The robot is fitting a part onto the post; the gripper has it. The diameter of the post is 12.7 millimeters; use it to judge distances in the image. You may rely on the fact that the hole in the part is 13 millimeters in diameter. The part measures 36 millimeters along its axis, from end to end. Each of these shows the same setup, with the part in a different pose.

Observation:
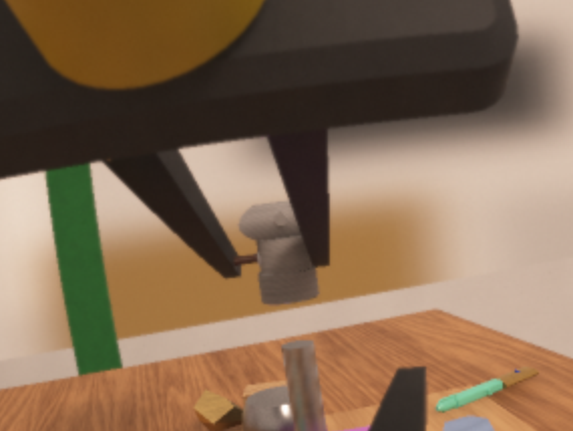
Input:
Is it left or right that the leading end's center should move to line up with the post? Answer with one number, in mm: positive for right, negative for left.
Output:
0

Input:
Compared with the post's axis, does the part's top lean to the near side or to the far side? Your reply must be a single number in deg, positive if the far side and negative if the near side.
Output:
0

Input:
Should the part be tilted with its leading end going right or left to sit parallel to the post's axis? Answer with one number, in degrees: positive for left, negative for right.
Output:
0
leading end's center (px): (290, 298)
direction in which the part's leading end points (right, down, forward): [0.11, 0.98, 0.15]

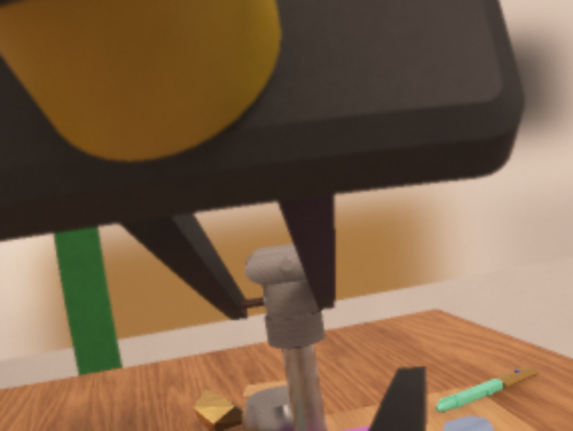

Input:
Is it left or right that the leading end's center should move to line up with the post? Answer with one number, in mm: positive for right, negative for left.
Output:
0

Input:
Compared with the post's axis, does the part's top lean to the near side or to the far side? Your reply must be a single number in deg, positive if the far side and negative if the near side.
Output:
0

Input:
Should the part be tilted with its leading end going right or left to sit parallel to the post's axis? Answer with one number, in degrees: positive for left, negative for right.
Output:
0
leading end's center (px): (296, 340)
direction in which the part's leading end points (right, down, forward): [0.11, 0.98, 0.15]

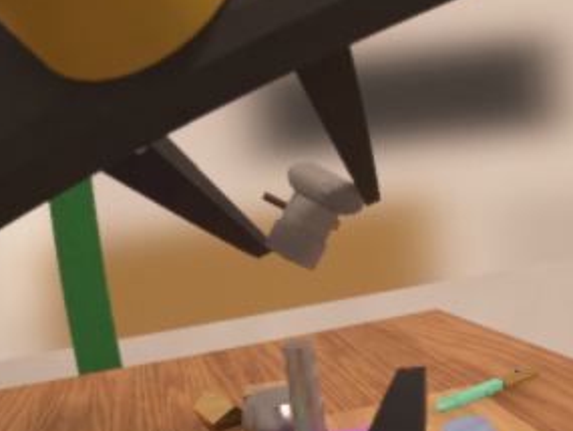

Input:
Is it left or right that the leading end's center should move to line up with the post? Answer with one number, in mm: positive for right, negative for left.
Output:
-2

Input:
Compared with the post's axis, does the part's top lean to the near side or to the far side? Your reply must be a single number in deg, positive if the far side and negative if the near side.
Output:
0

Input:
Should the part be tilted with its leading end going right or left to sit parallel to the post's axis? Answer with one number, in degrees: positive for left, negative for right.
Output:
-35
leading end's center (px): (289, 257)
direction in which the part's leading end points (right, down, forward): [-0.46, 0.89, 0.02]

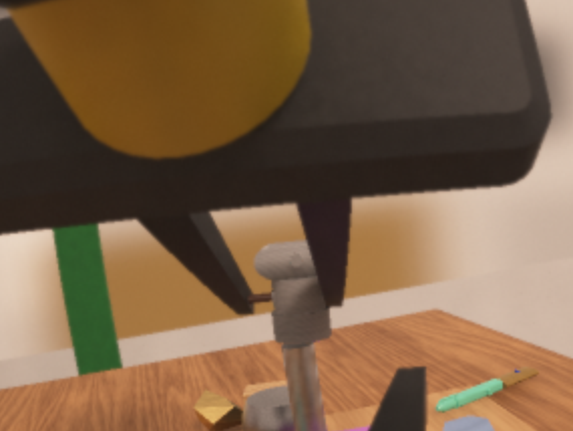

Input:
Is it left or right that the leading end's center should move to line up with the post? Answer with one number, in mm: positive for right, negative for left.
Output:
-3

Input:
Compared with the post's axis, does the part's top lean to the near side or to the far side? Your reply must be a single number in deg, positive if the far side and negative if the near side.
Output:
1

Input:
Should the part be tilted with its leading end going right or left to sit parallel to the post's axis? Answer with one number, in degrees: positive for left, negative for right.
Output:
-2
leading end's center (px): (303, 337)
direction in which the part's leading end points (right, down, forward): [0.08, 0.99, 0.13]

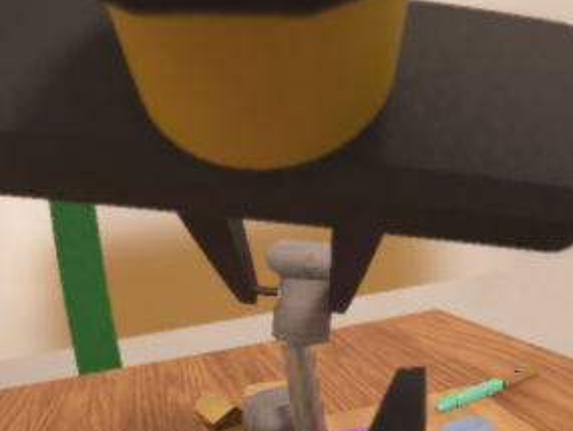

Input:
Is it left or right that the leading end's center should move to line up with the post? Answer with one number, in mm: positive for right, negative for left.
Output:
-2

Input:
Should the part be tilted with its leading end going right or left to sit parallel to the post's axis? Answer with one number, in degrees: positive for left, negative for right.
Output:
-13
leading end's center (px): (300, 337)
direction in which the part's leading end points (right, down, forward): [-0.12, 0.98, 0.13]

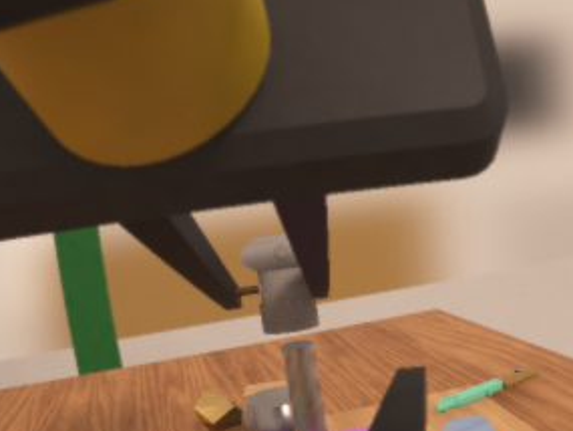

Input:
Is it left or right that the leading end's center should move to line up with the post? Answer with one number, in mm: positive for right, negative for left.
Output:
1

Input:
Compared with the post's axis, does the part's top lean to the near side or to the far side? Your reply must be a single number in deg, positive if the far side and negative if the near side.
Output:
5

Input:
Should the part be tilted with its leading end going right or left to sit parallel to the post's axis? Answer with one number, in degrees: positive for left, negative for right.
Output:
0
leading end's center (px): (291, 328)
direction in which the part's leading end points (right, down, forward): [0.13, 0.99, 0.07]

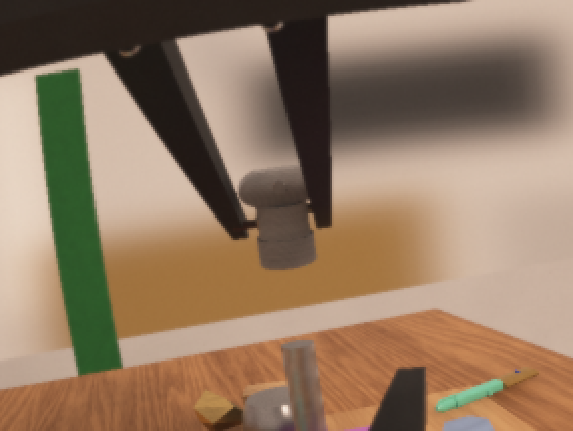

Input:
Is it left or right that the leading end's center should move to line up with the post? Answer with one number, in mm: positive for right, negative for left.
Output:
-1

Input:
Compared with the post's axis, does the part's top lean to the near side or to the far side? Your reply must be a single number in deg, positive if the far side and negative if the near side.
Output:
-9
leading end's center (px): (288, 261)
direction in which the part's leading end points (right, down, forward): [0.08, 0.95, 0.29]

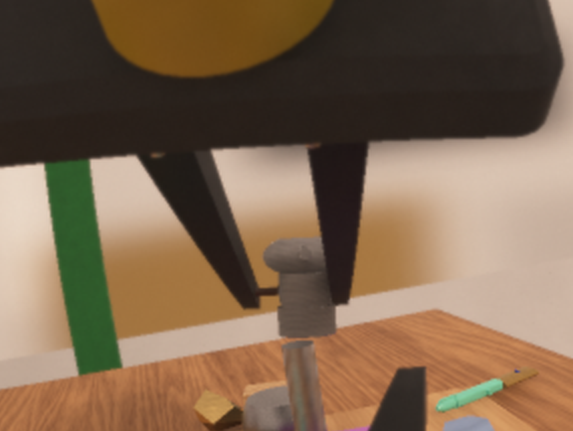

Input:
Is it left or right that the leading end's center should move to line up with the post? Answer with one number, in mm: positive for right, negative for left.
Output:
-4

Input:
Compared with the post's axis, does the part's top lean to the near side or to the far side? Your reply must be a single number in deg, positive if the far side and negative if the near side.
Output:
6

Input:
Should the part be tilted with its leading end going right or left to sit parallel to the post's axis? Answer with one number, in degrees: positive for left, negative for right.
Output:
-5
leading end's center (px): (307, 334)
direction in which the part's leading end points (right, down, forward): [0.04, 1.00, 0.04]
